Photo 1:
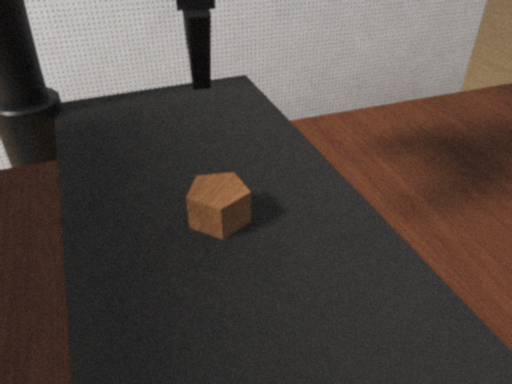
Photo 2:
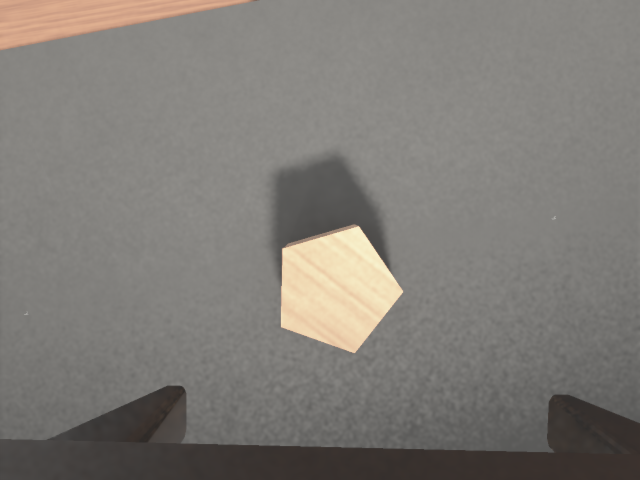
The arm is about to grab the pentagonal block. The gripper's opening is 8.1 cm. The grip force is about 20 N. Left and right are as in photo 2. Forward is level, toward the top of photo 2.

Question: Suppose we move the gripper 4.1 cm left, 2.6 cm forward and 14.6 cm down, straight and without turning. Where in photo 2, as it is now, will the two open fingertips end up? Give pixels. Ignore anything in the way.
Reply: (184, 248) and (342, 252)

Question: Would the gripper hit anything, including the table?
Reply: Yes.
